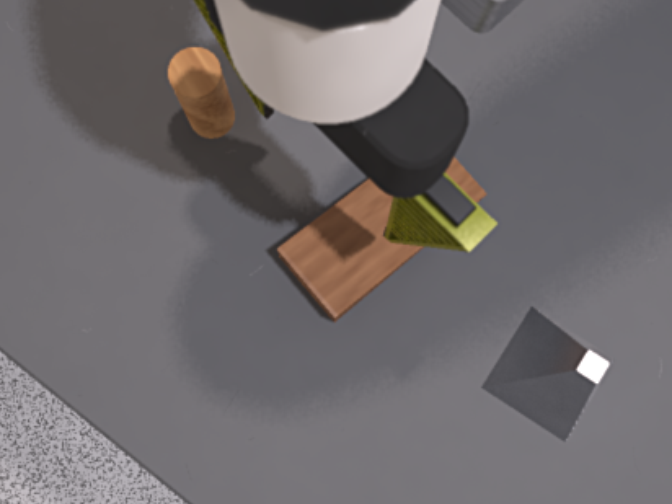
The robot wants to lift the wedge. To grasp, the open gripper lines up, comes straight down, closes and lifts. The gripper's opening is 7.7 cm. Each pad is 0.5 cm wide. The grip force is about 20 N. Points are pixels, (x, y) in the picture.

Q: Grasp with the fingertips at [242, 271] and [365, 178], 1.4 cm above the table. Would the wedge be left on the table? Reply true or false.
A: true
